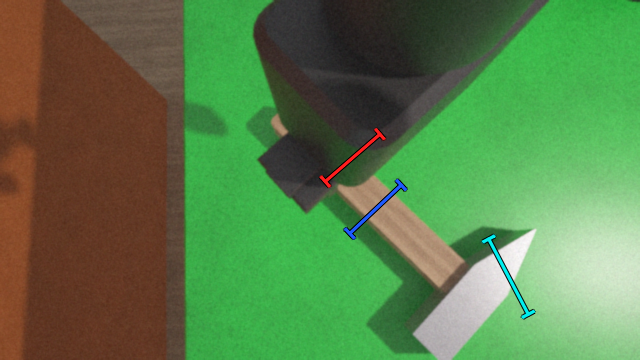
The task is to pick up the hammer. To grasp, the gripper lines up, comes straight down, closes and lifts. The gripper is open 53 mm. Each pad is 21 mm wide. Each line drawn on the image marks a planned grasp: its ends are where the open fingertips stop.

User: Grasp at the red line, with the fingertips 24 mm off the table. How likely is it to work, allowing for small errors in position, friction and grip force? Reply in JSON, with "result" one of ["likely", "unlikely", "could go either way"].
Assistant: {"result": "unlikely"}
